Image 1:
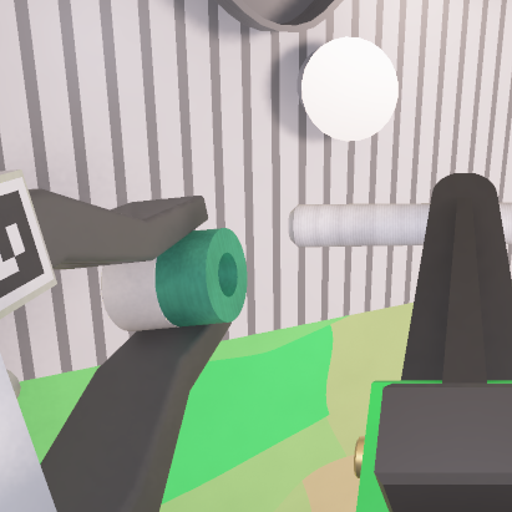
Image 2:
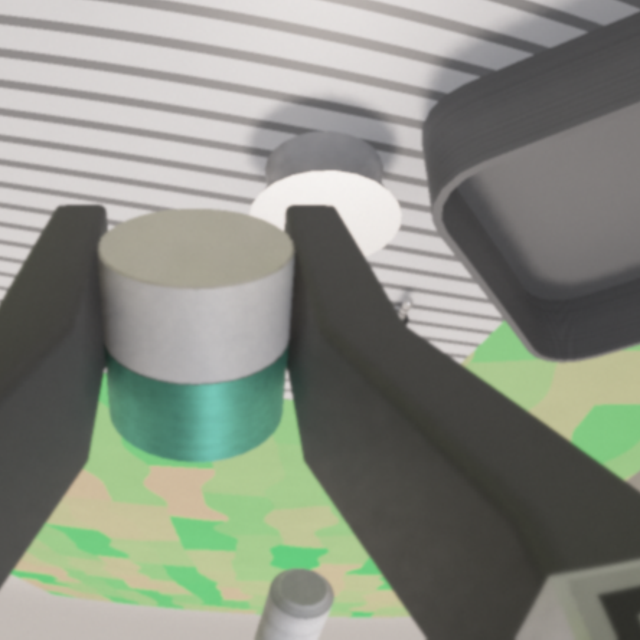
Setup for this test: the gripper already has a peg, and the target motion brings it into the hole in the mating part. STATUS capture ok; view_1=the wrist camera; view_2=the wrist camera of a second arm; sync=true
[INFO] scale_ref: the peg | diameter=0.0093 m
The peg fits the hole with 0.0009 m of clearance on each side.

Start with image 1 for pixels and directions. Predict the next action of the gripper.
Tilt the peg's back end 4 degrees up in the image and 5 degrees closer to the camera, pivoting on its tip. Shift the peg 9.9 mm down in the image and 17.9 mm farther from the camera. Then guide it straight in.
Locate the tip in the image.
(291, 225)
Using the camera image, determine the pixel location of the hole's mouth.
(228, 274)
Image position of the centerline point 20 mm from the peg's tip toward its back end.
(384, 224)
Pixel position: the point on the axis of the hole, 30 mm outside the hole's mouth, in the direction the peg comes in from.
(348, 263)
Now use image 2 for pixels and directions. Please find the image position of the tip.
(304, 587)
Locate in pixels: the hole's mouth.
(196, 405)
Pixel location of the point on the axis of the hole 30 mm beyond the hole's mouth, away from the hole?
(196, 553)
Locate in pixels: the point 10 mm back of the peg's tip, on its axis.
(290, 625)
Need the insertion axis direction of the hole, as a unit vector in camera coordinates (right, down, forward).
[0.00, -0.91, -0.41]
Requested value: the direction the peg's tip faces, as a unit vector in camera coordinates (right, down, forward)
[0.10, -0.89, -0.45]
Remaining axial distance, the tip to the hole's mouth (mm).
22.2 mm
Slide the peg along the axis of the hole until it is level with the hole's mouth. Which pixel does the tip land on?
(321, 472)
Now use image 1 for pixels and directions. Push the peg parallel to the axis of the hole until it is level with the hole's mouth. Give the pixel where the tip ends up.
(189, 235)
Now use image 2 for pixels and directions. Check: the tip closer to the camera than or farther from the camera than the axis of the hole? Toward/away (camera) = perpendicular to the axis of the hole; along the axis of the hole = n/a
Closer
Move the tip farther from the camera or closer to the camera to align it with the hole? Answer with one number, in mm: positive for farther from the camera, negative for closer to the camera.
+12.2
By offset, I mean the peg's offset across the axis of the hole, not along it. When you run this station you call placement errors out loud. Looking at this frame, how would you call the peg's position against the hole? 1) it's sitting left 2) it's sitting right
2
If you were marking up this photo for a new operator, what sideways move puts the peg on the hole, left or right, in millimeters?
Left, 16.4 mm
